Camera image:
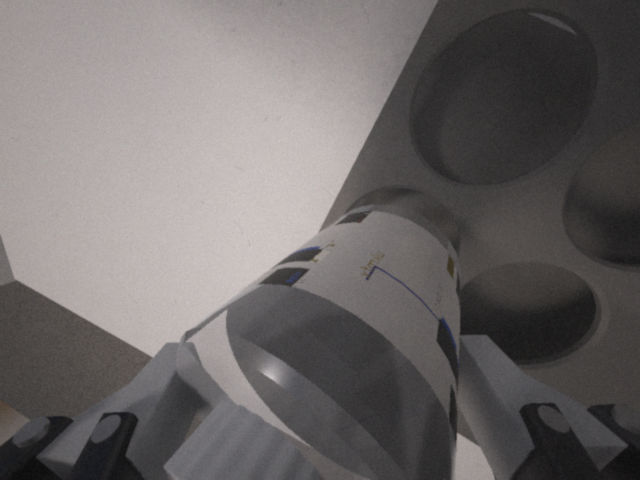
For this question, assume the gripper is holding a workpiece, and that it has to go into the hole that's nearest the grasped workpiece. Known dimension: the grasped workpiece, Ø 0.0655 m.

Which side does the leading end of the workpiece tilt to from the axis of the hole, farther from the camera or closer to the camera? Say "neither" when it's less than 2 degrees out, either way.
closer
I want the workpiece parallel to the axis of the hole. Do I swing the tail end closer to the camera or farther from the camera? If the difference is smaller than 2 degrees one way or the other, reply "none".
closer
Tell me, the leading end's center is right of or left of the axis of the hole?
left
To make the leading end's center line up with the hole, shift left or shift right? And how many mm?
right, 5.9 mm
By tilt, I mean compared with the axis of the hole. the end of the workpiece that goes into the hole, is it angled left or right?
right
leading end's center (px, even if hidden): (383, 267)
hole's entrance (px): (395, 247)
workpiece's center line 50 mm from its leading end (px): (340, 342)
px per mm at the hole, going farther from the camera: 1.6
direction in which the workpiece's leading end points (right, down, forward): [0.49, -0.39, 0.78]
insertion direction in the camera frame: [0.28, -0.33, 0.90]
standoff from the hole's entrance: 29.0 mm
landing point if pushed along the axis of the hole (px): (385, 246)
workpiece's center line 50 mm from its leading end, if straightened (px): (377, 341)
